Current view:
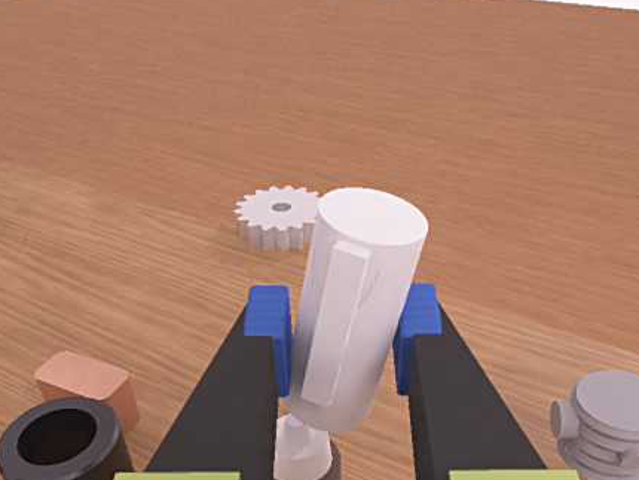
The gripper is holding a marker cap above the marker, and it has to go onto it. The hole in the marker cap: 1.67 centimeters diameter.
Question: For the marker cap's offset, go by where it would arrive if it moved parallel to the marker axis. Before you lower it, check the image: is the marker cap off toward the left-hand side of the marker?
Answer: No

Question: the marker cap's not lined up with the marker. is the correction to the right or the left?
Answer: to the left

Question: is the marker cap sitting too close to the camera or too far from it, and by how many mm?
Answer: too close to the camera, 2.4 mm

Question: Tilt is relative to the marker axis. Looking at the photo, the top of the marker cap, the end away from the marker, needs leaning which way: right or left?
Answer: left
